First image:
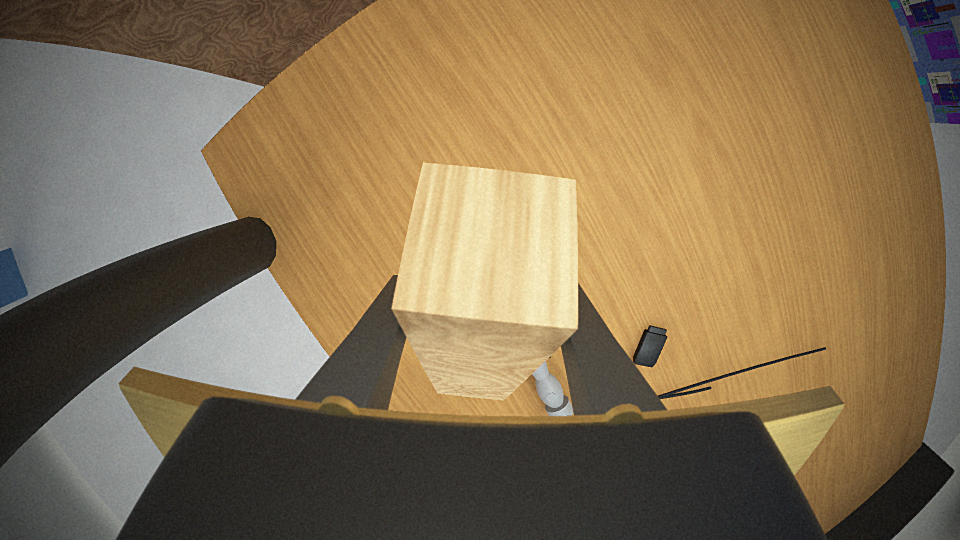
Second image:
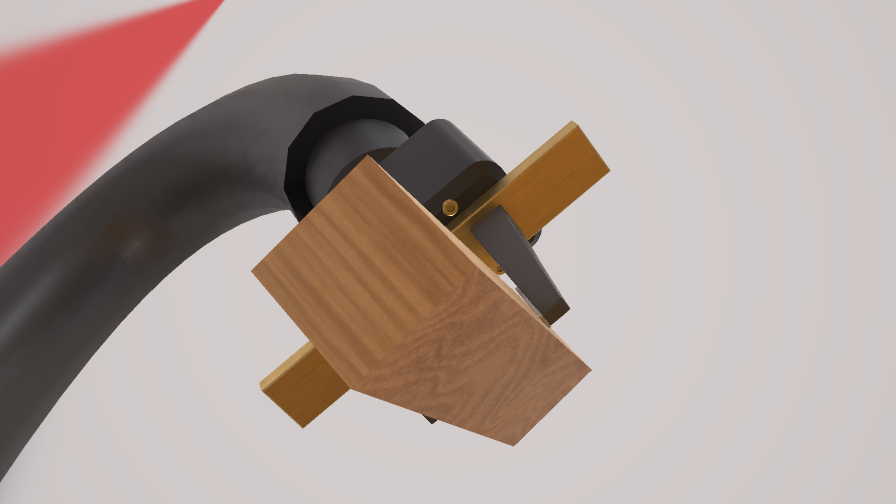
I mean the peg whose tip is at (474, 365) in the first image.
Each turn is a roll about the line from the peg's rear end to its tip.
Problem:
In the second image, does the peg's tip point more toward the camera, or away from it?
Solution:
toward

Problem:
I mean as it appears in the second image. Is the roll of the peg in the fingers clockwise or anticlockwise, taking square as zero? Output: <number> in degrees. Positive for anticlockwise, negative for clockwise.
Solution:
4
